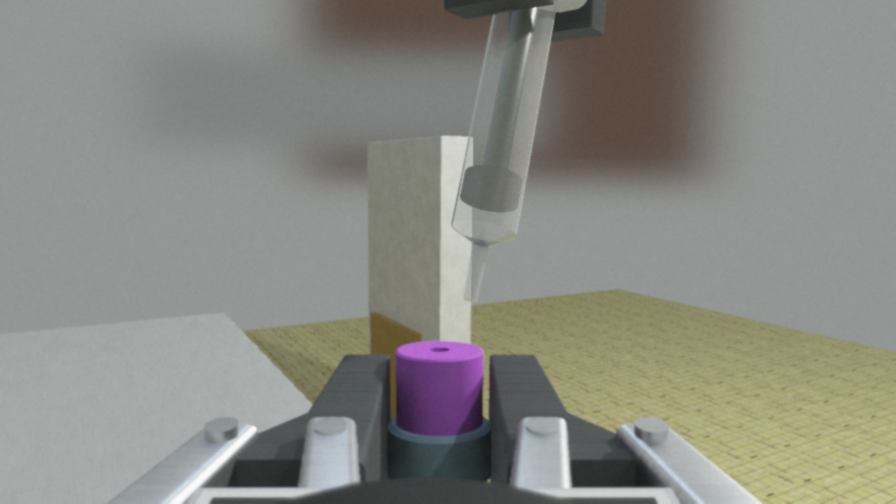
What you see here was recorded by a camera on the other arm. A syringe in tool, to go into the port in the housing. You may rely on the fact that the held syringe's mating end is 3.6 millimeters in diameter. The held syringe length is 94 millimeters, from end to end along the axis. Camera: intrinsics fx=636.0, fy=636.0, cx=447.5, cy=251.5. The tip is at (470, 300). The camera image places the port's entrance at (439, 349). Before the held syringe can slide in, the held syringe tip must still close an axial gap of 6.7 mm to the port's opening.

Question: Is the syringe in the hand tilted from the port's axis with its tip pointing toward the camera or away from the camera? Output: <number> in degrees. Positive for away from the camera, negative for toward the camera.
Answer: -17.8

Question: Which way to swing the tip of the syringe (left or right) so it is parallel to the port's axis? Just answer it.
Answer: Right

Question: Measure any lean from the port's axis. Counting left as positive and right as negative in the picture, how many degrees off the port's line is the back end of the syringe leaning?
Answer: -10.8°

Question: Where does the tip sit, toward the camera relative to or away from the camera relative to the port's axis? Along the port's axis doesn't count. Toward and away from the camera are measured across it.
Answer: Away

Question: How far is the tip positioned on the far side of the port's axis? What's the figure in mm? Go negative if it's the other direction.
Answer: +17.3

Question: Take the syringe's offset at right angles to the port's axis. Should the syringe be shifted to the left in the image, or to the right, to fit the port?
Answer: It should be shifted to the left.
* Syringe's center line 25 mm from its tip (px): (490, 190)
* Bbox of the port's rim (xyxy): [428, 347, 449, 351]
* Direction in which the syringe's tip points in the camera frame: [-0.19, 0.95, -0.24]
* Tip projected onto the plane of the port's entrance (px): (470, 331)
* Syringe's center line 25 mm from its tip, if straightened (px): (470, 181)
